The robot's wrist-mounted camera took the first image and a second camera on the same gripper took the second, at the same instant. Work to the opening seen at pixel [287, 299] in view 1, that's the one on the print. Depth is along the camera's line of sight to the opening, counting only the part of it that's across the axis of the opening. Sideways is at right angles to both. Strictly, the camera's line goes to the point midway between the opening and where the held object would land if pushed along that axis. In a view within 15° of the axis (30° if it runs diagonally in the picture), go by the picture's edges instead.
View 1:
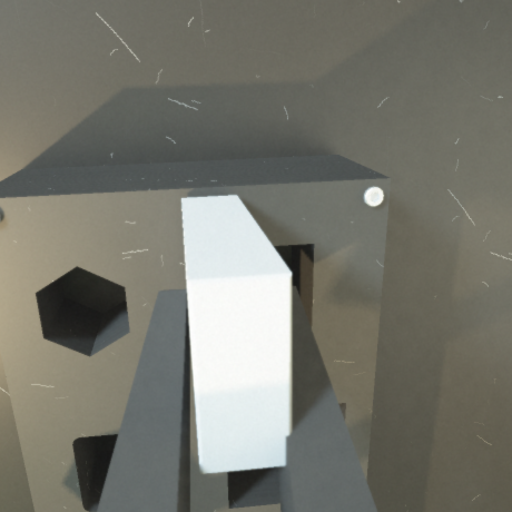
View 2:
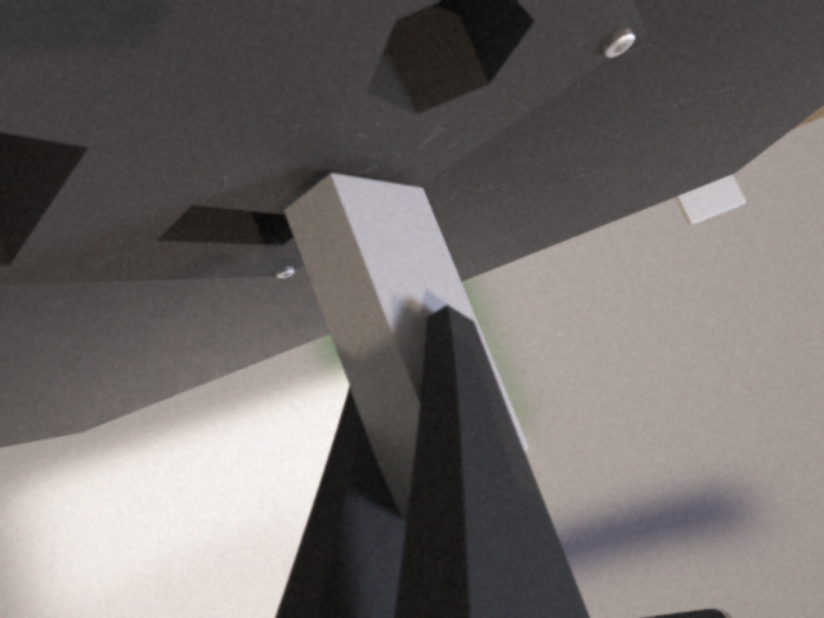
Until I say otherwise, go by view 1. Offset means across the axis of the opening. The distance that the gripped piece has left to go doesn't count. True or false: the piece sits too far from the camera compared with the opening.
False

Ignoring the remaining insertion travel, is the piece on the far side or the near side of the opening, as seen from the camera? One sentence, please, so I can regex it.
It is on the near side.

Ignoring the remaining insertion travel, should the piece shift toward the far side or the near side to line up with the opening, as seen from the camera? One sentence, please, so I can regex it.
It should shift toward the far side.

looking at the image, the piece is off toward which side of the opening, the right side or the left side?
the left side

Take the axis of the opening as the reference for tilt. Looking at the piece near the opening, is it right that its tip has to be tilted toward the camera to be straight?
Yes
